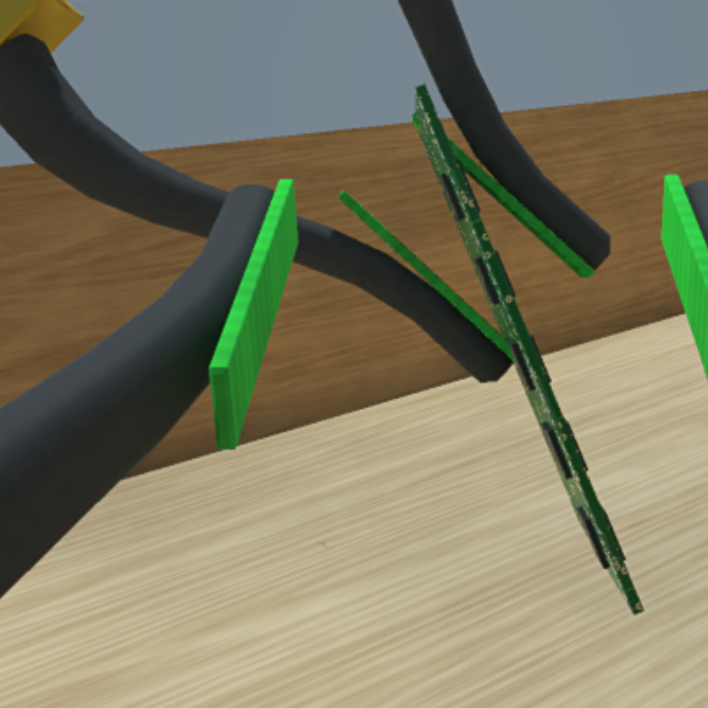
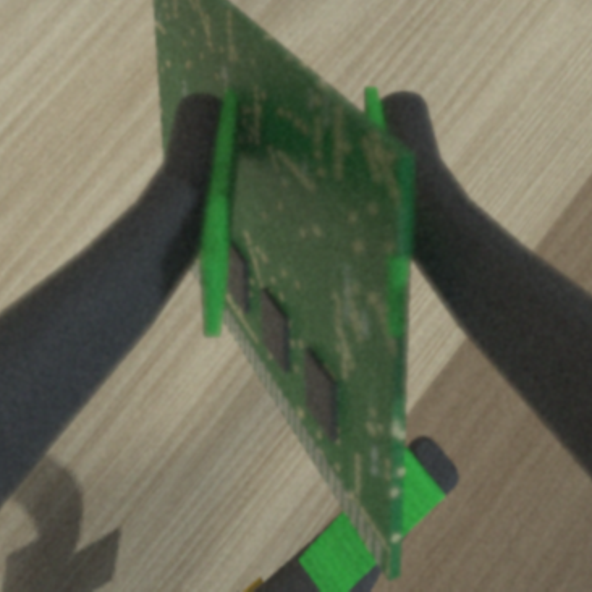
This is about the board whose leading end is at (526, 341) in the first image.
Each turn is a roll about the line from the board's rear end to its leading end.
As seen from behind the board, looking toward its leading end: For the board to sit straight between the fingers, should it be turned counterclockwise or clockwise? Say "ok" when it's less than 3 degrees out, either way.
Clockwise
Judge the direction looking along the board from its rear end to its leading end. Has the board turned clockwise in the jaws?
No
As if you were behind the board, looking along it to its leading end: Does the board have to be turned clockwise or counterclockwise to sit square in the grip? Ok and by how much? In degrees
25 degrees clockwise
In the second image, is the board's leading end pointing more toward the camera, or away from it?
Away
